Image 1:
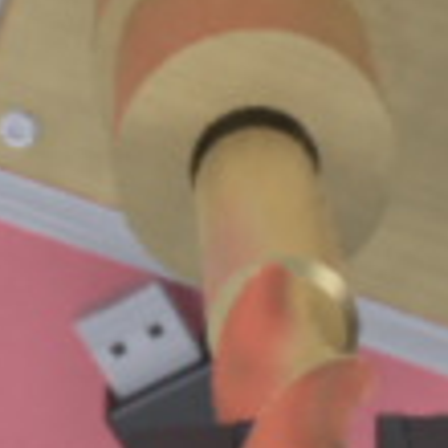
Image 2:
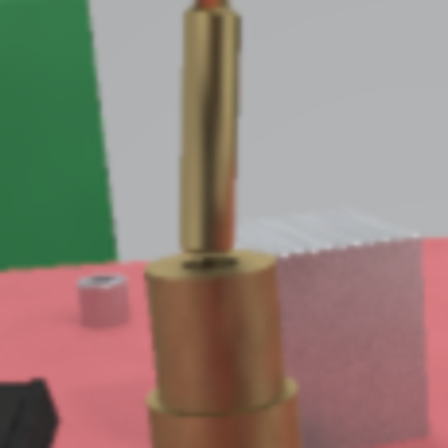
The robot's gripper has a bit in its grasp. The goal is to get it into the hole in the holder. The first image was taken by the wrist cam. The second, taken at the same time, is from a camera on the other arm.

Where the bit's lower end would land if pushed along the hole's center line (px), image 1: [254, 175]
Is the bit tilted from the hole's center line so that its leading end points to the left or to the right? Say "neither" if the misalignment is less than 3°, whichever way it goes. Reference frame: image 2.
Left
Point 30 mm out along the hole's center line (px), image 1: [275, 332]
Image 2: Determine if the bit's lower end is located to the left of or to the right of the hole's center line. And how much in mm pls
0.5 mm left
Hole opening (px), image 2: [210, 263]
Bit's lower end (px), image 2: [206, 252]
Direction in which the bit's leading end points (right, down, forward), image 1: [-0.01, -0.35, 0.94]
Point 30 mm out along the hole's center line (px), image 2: [193, 82]
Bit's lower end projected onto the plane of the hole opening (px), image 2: [207, 264]
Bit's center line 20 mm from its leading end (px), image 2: [209, 132]
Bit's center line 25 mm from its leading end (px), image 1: [272, 270]
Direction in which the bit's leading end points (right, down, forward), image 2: [-0.06, 0.98, 0.21]
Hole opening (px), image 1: [254, 167]
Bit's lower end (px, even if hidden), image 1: [255, 185]
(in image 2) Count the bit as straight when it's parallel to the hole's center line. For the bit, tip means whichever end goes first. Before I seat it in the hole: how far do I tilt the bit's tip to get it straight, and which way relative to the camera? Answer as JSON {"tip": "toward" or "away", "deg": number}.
{"tip": "away", "deg": 5}
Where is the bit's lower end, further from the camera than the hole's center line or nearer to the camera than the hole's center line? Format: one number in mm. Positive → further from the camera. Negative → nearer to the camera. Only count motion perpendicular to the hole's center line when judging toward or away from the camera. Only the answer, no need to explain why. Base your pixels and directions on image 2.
-0.4
